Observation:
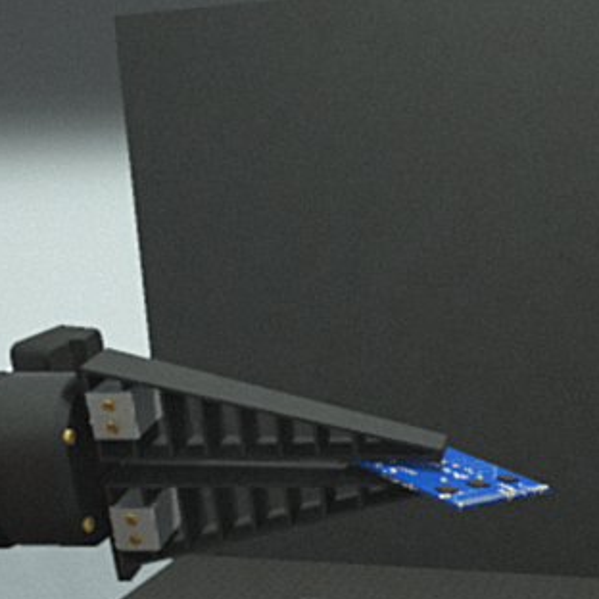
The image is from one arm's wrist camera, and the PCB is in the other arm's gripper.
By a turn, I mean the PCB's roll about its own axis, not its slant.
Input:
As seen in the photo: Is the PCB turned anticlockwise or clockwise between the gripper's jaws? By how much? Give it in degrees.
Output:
12° clockwise
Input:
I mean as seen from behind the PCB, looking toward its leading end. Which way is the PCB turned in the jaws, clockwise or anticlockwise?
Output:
Anticlockwise
